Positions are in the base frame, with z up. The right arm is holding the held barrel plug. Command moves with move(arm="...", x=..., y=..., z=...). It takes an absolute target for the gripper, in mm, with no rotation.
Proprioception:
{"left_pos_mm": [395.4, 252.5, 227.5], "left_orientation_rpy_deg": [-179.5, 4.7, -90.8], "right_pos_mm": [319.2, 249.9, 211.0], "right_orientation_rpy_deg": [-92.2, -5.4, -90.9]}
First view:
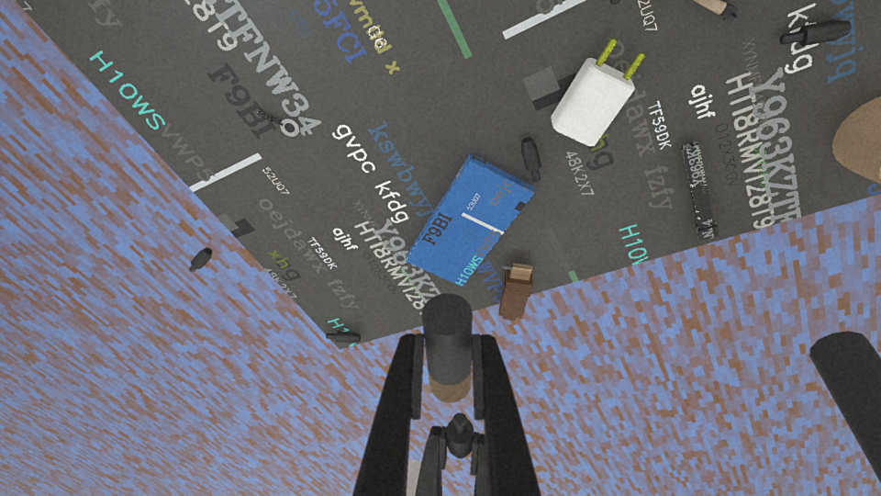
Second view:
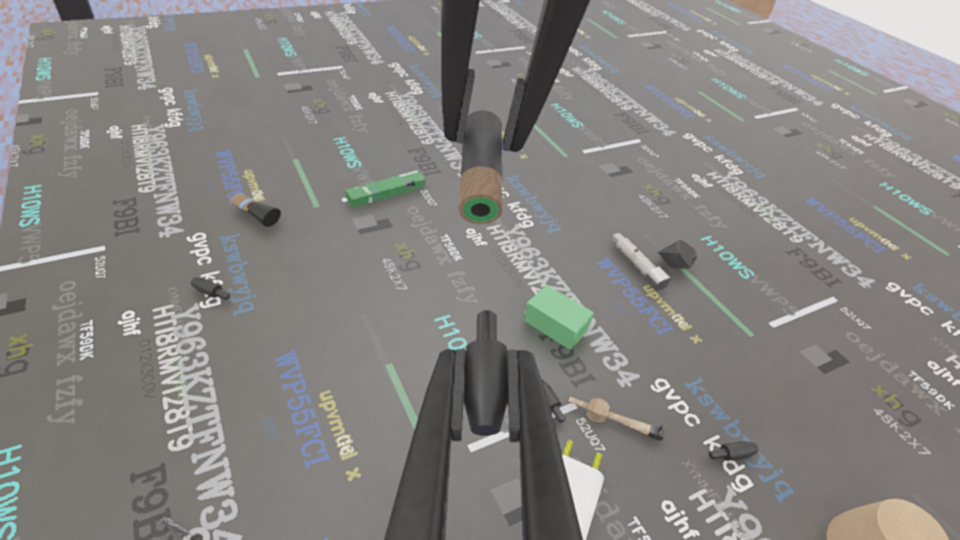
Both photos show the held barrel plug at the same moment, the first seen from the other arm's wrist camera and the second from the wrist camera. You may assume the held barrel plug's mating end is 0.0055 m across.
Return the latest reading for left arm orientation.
[-179.5, 4.7, -90.8]
